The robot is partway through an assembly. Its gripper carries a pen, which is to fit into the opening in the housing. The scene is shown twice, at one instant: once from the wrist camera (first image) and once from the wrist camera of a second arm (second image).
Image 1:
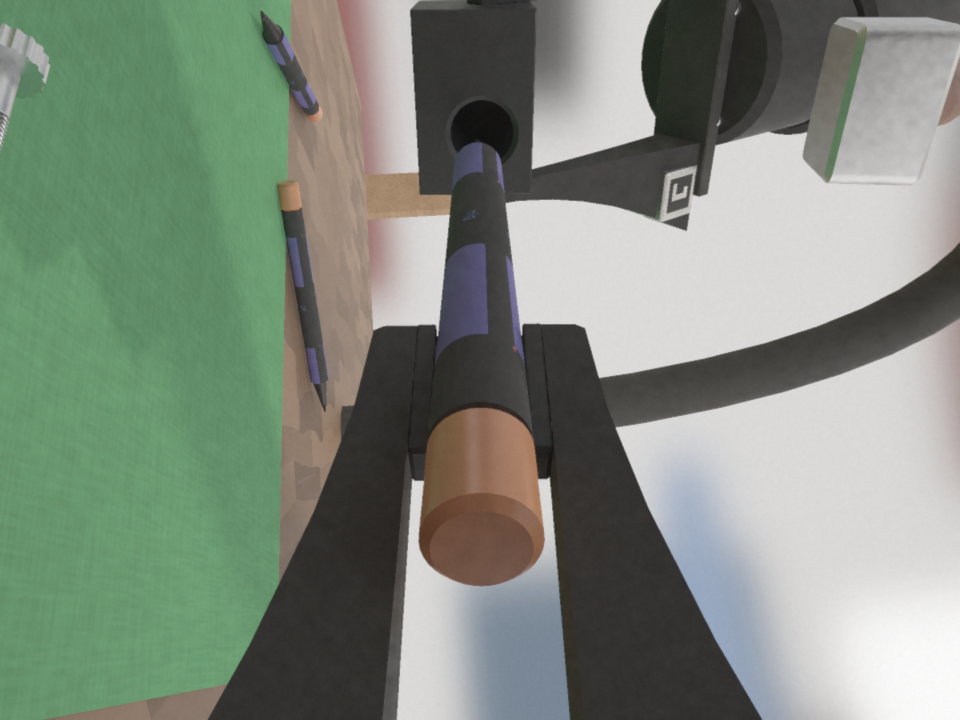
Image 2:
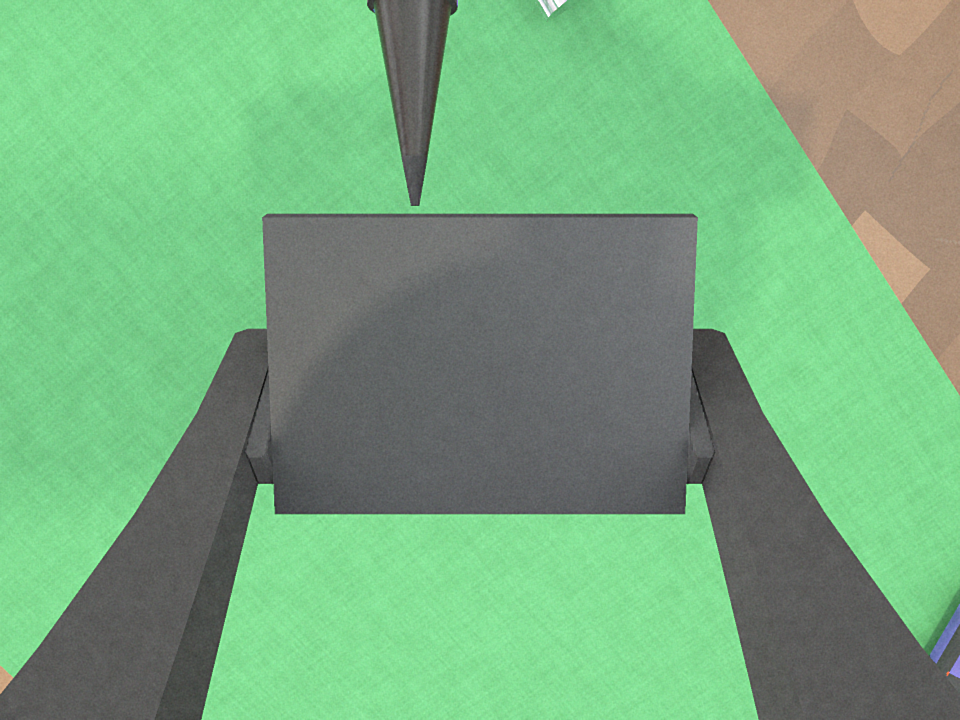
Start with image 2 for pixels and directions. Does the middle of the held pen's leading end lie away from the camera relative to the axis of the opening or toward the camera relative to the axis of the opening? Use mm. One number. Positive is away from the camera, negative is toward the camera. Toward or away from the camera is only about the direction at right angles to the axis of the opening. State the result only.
1.3
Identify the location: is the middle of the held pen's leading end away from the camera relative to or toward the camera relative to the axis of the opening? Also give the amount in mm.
Away, 1.3 mm
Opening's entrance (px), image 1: (482, 134)
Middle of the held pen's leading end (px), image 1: (477, 141)
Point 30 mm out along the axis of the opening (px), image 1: (483, 166)
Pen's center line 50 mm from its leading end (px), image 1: (478, 205)
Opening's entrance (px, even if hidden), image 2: (426, 221)
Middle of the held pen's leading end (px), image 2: (415, 205)
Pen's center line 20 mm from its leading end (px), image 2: (412, 30)
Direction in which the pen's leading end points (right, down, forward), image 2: [0.00, 0.99, 0.14]
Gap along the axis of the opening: 1.9 mm
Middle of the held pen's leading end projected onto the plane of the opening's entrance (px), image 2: (415, 221)
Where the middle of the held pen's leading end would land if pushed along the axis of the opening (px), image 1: (477, 140)
